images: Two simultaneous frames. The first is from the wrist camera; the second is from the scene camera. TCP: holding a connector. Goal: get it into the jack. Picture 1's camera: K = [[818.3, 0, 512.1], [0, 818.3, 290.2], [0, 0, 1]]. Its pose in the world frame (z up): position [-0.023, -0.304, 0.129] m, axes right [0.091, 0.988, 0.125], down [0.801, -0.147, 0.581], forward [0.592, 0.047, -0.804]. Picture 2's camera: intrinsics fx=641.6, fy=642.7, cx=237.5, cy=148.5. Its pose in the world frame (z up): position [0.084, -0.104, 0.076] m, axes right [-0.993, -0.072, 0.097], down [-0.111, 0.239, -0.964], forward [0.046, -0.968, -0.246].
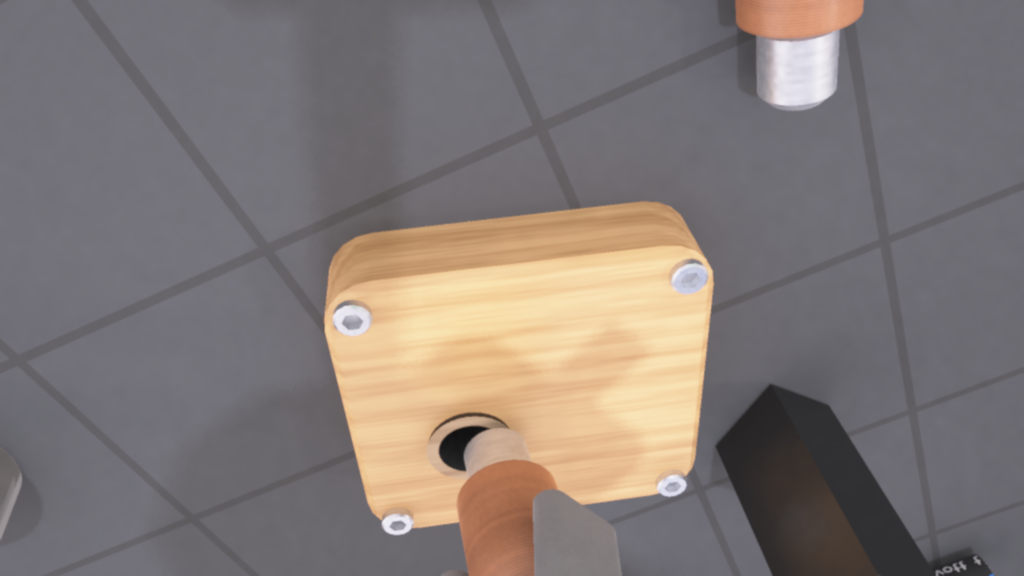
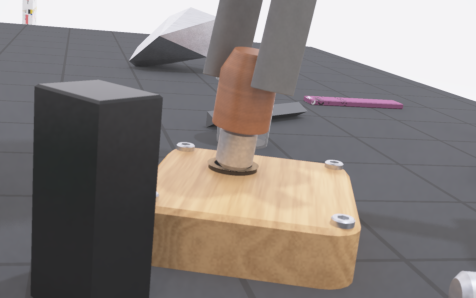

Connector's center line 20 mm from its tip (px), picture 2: [243, 107]

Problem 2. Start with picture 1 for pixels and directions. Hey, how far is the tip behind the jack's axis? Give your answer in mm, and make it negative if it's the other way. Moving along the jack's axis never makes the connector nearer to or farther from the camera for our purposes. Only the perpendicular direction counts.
-0.4

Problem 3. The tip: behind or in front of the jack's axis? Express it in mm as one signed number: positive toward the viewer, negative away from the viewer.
0.4
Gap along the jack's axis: 0.6 mm
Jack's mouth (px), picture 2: [233, 163]
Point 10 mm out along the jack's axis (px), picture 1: [475, 489]
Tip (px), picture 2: [233, 165]
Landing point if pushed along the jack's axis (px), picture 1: [493, 444]

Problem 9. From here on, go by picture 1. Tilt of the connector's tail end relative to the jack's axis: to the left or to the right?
Right

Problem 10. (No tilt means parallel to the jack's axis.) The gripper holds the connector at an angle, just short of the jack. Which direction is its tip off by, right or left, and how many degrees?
Left, 4.1 degrees
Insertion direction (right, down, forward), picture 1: [-0.12, -0.58, 0.80]

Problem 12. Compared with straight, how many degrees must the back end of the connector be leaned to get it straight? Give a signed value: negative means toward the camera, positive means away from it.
+4.7°
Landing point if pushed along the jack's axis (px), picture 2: [232, 167]
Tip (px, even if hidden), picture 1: [494, 446]

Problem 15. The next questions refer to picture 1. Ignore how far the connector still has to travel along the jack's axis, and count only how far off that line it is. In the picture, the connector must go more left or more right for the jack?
More left

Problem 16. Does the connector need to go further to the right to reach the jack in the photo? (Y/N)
N
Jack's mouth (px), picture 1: [471, 448]
